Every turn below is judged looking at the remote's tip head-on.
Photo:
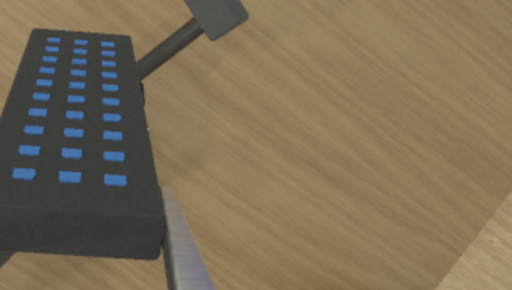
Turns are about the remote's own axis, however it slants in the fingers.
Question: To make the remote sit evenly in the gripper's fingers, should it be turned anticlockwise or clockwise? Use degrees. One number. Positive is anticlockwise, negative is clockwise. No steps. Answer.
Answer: -4.6
